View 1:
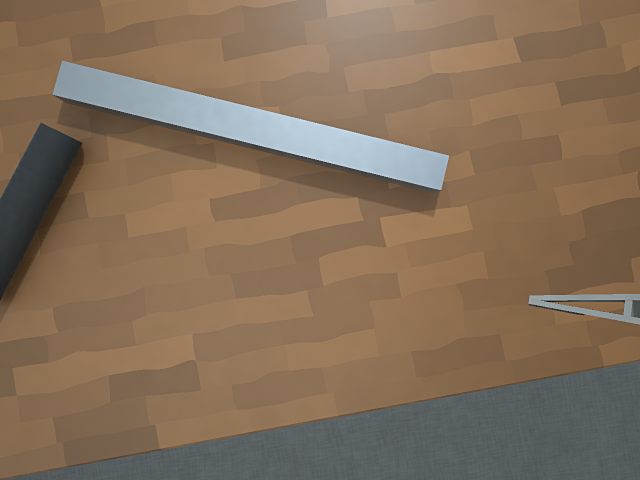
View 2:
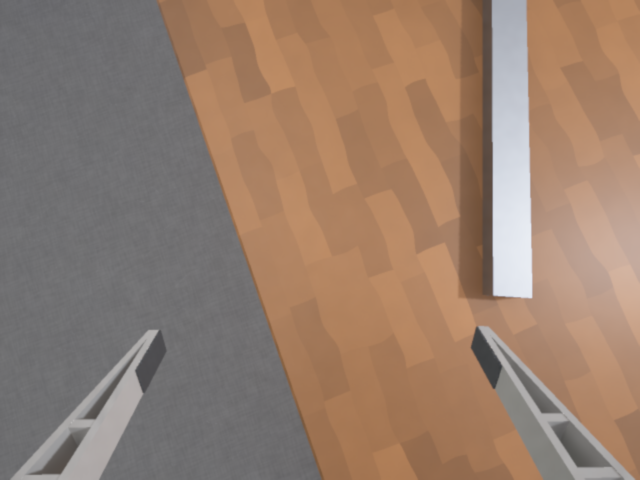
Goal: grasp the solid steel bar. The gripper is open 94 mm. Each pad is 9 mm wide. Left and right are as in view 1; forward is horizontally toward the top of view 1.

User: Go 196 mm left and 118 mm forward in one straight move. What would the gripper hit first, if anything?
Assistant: Nothing
